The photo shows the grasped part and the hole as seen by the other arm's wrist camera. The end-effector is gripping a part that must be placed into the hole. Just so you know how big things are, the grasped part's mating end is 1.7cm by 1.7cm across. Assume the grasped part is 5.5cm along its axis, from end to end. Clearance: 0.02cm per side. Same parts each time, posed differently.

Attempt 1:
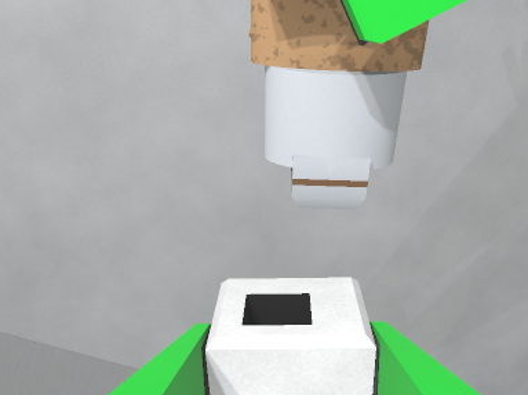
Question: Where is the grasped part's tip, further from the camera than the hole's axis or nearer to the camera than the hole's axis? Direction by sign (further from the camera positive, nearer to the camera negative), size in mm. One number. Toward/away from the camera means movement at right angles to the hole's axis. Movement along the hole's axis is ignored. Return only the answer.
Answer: 6.7
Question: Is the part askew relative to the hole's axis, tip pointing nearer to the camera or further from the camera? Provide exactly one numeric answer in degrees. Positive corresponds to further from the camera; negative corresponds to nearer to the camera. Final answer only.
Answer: 8
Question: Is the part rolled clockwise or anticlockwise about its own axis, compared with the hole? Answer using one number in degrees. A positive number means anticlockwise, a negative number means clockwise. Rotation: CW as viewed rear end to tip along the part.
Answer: 0
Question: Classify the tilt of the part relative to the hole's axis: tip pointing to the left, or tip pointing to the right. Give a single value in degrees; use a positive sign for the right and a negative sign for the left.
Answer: -3
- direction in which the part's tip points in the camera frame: [-0.04, 0.79, 0.61]

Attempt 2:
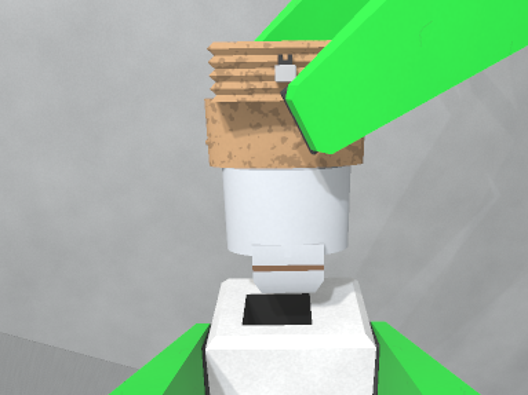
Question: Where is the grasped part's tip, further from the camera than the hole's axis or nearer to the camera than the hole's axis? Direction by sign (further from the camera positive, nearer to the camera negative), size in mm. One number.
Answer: 2.3
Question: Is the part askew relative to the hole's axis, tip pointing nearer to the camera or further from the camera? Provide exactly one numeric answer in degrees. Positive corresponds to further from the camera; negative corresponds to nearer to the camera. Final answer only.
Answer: -4
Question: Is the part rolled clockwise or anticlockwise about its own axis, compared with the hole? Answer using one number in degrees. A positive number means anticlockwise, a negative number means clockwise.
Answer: 1
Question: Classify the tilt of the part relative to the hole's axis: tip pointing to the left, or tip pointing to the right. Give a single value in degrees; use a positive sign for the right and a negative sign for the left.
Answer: 0
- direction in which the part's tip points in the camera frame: [0.01, 0.90, 0.44]

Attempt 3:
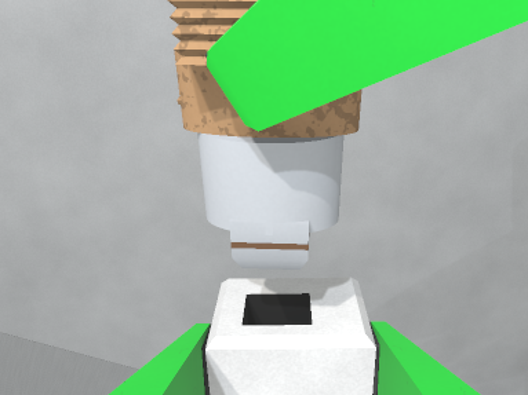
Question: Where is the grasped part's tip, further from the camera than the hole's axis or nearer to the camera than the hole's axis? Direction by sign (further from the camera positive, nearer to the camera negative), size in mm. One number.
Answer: -3.4
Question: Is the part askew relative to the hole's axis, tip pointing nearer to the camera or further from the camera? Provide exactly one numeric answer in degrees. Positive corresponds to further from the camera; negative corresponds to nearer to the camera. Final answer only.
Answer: 9
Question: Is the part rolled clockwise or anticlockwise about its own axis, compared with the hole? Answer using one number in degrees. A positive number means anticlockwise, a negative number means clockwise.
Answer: -3
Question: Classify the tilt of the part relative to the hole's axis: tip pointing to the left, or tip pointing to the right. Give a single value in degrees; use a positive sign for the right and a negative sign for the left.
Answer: 0
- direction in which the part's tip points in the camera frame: [0.00, 0.78, 0.62]

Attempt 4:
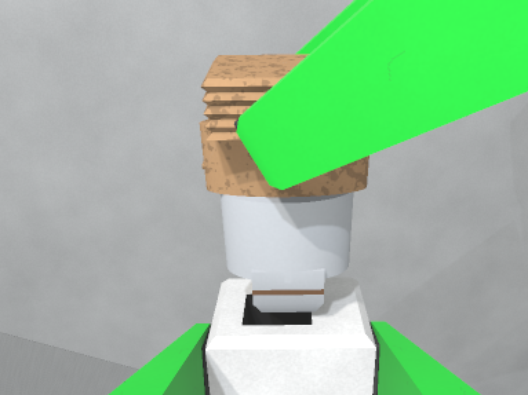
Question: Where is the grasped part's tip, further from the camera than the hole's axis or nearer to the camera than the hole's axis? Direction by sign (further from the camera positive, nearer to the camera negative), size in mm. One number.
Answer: 0.2
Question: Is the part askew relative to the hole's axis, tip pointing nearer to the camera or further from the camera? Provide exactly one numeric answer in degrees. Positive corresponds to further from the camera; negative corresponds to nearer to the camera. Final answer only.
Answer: 7
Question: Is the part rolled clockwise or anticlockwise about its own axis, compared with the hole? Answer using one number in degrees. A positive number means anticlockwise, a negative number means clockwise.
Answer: 0
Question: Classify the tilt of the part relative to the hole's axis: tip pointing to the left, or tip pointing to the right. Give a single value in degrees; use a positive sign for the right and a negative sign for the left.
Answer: 0
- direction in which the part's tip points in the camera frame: [0.01, 0.80, 0.60]
